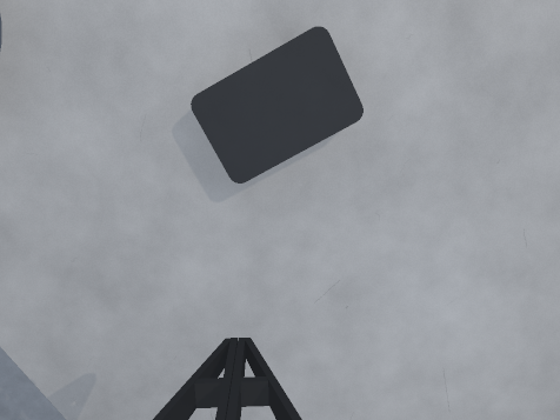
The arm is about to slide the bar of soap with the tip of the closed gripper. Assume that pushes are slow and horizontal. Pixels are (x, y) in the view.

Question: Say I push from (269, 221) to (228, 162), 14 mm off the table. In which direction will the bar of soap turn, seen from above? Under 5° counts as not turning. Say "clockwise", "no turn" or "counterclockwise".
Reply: clockwise
